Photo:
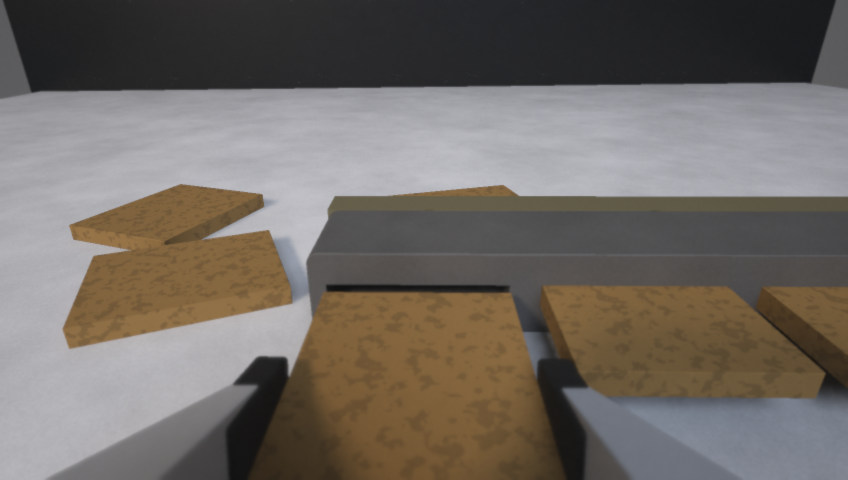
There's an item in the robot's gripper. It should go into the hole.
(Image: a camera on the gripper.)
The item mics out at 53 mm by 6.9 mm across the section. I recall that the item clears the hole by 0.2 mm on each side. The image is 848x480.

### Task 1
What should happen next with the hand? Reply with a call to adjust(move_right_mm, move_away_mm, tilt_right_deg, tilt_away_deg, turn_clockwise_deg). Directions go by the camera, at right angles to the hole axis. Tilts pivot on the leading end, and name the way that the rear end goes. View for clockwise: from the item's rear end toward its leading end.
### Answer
adjust(0.1, 0.0, 0, 0, 0)
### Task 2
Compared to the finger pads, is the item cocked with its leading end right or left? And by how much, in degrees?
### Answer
0°
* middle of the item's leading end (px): [417, 302]
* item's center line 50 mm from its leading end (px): [410, 435]
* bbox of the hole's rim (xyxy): [325, 284, 509, 307]
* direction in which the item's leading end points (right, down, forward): [0.02, -0.40, 0.92]
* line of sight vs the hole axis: 30°
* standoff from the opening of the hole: 4 mm
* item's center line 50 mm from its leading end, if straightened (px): [410, 435]
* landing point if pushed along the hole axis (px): [417, 295]
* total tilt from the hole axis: 0°
